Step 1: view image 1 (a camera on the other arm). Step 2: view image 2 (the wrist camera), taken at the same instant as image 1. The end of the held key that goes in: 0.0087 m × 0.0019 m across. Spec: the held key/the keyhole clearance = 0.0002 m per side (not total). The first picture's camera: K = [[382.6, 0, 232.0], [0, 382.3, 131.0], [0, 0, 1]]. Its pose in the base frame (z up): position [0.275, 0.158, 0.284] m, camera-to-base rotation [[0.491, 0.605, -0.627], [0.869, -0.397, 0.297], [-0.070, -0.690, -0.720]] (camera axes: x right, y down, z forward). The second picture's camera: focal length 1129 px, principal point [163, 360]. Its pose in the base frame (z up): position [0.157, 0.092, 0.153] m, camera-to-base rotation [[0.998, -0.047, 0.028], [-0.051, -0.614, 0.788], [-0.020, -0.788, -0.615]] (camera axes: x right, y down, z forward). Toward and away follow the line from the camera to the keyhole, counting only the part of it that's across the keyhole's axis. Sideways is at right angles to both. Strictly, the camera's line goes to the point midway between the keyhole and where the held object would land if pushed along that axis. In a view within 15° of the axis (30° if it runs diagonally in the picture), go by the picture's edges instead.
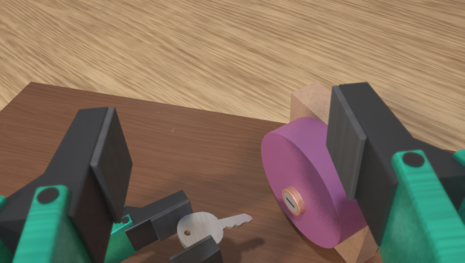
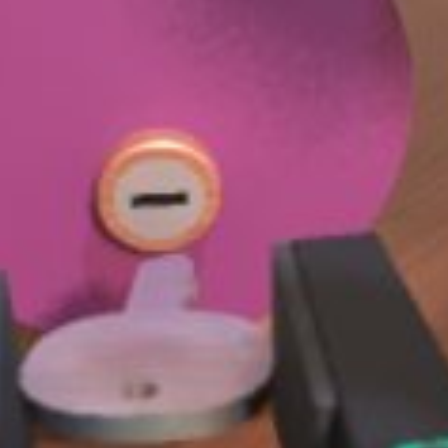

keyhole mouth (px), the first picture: [290, 202]
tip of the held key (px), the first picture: [251, 218]
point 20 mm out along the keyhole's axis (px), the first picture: [265, 216]
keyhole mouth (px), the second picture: [159, 200]
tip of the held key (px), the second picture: [175, 261]
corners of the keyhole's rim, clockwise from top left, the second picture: [130, 194], [187, 191], [188, 205], [130, 208]
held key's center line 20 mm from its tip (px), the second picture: [161, 319]
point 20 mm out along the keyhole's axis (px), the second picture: [168, 269]
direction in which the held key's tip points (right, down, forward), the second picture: [0.09, -0.42, 0.90]
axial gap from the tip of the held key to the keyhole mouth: 30.8 mm
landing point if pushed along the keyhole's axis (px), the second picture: [159, 153]
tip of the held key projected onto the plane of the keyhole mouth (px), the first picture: [291, 196]

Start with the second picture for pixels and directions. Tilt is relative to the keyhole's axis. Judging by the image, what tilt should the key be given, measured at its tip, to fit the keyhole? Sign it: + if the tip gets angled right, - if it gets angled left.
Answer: -8°

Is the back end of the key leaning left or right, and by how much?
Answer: Left, 8°

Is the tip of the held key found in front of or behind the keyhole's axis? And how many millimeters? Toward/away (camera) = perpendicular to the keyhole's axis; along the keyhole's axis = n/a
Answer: 8.1 mm in front

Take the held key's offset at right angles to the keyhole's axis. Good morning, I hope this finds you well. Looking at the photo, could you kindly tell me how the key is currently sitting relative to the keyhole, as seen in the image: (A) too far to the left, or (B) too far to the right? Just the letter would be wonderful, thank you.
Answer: B

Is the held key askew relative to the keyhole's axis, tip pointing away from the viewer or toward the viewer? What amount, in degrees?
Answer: 14° away

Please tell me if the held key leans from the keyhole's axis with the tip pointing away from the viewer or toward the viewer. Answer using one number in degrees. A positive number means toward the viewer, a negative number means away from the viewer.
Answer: -14

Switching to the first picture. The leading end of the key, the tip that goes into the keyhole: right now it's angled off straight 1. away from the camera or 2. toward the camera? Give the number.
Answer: 1

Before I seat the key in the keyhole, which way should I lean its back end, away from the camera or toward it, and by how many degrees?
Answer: Away from the camera, by 8 degrees.

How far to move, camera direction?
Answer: 7.4 mm away from the camera.

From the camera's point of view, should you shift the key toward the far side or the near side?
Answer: The far side
